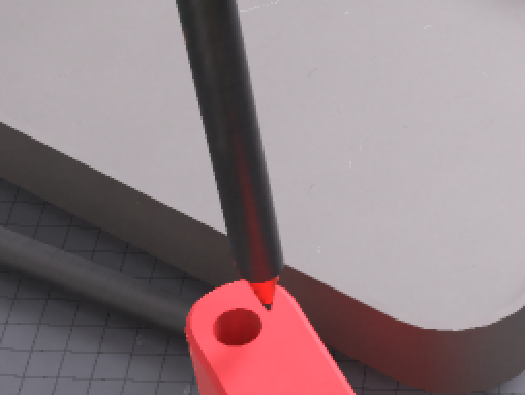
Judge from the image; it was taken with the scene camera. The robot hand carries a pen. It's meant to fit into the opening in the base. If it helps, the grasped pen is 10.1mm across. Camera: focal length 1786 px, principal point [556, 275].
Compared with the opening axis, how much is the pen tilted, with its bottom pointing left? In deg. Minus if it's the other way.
-1
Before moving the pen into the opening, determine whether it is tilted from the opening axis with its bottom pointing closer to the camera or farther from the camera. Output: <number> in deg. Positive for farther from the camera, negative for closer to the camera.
5
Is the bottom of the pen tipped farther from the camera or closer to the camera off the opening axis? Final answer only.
farther
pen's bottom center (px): [268, 309]
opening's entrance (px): [237, 327]
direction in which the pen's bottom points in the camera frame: [-0.01, 0.59, 0.81]
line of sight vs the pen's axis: 36°
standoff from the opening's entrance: 4.3 mm
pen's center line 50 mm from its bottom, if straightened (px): [237, 140]
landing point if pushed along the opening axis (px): [271, 322]
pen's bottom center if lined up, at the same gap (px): [234, 314]
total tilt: 5°
